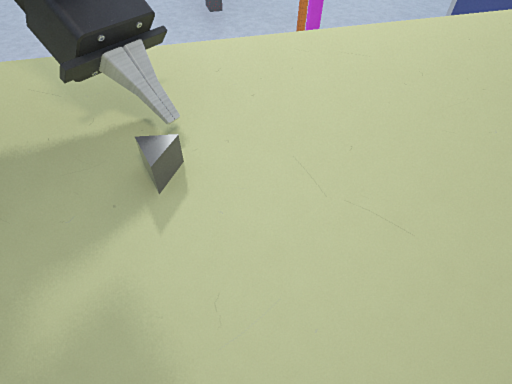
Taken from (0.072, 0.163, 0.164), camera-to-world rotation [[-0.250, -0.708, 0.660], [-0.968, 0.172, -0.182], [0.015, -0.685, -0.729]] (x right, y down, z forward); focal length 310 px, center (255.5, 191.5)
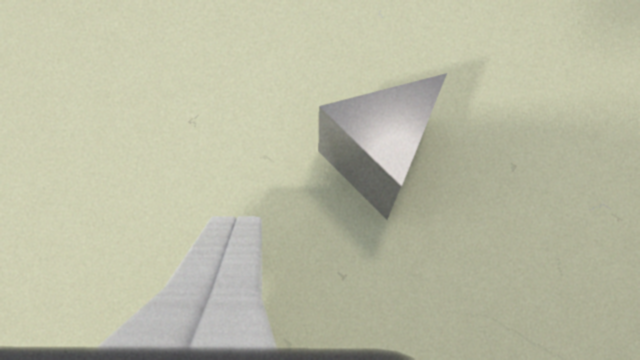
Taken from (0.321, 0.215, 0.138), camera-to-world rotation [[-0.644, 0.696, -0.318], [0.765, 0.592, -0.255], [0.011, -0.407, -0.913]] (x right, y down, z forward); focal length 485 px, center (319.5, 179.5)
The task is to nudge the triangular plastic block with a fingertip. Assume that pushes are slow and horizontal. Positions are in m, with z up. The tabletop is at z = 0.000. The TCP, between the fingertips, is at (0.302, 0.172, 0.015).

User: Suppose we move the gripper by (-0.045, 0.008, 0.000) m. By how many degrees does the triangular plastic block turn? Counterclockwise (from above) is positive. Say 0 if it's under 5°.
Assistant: -19
